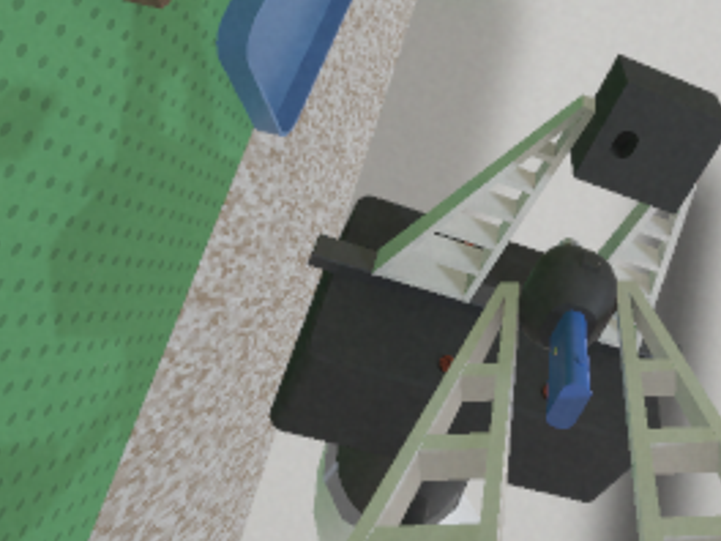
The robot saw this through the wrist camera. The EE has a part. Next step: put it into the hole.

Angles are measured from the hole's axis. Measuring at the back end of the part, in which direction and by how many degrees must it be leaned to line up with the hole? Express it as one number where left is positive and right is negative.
-3°

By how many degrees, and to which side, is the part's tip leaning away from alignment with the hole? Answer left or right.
3 degrees, right

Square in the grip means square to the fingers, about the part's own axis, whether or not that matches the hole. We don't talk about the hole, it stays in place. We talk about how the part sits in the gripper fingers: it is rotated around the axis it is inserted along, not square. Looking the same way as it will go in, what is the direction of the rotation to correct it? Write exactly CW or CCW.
CCW

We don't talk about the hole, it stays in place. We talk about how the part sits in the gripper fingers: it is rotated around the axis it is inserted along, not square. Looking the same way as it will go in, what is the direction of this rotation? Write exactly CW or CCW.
CW

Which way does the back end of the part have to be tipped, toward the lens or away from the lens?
Away from the lens

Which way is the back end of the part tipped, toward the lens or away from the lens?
Toward the lens

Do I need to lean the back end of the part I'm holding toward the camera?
No.

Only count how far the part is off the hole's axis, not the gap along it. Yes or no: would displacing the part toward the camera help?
Yes

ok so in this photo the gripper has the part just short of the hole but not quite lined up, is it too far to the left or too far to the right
too far to the left

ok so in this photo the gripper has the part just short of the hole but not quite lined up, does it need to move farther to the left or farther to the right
farther to the right

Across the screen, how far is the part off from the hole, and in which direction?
17.4 mm to the left
